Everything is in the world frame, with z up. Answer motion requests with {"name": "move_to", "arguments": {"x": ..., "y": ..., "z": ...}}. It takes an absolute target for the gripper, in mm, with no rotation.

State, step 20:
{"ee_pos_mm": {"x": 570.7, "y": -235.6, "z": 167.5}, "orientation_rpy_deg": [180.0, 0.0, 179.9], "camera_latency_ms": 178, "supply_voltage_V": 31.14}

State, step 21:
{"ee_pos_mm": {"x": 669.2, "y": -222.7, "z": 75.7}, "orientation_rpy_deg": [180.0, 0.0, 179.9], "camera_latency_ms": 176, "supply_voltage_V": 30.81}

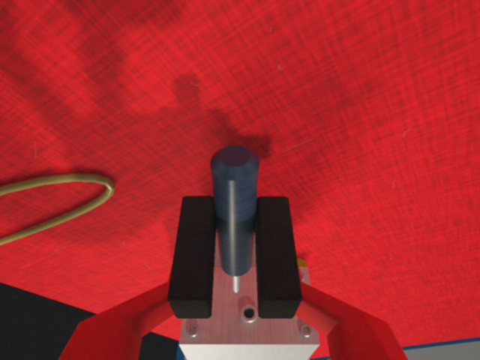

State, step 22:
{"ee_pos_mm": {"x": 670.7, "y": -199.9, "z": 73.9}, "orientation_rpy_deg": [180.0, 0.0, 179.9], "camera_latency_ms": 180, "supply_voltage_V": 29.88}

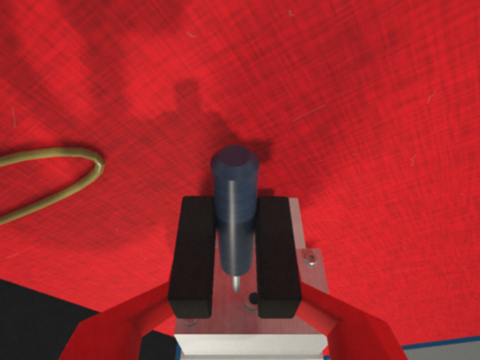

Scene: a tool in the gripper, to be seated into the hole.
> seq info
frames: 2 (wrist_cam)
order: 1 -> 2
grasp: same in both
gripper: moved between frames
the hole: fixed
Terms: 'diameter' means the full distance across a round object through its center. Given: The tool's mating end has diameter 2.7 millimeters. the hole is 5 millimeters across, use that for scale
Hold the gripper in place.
{"name": "move_to", "arguments": {"x": 670.7, "y": -199.9, "z": 73.9}}
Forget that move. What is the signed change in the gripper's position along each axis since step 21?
{"x": 1.5, "y": 22.8, "z": -1.8}
